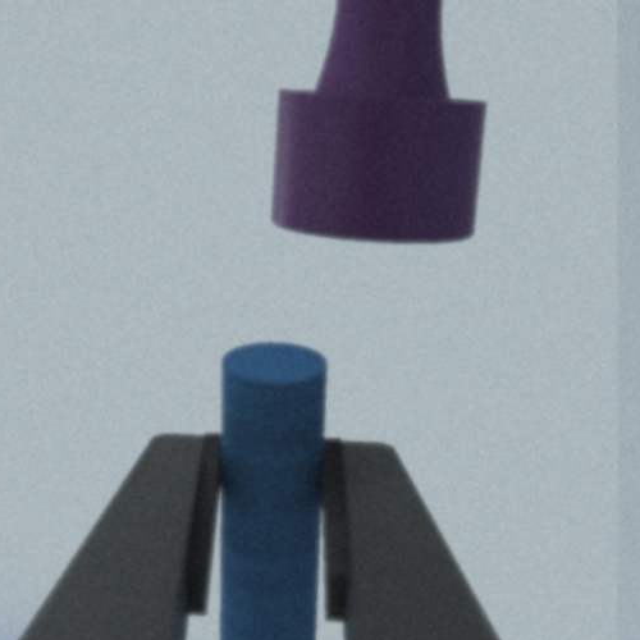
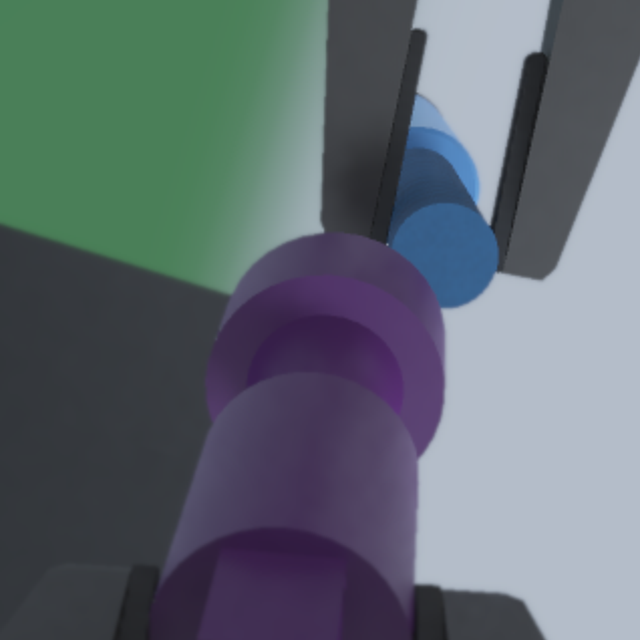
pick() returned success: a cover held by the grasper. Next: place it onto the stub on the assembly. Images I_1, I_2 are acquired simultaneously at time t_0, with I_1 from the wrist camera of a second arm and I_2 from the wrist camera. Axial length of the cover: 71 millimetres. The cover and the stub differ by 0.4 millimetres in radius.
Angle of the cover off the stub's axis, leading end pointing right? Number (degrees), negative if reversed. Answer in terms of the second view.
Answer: 4
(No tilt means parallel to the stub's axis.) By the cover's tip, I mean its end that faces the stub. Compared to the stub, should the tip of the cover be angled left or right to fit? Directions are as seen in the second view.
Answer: Left.
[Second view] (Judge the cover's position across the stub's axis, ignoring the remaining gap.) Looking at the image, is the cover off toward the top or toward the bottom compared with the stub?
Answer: It's off toward the bottom of the image.
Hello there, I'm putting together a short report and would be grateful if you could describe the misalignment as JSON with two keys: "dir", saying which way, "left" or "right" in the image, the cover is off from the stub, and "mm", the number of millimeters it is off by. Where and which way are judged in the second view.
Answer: {"dir": "left", "mm": 10.8}
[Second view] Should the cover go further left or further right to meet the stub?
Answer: right
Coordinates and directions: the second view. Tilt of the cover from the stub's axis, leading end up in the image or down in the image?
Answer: Up
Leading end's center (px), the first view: (371, 228)
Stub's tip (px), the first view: (274, 361)
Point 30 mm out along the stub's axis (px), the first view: (281, 55)
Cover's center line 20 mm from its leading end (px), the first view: (387, 26)
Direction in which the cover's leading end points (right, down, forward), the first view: [-0.06, 0.97, 0.22]
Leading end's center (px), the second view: (334, 338)
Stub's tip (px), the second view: (444, 256)
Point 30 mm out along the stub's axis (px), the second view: (466, 312)
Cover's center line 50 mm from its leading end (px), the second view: (290, 582)
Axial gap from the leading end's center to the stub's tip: 11.7 mm
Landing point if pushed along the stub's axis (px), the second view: (333, 315)
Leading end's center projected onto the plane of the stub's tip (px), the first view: (365, 335)
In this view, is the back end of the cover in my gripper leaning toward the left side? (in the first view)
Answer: No
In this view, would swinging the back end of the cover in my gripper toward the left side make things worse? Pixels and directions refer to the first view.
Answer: No
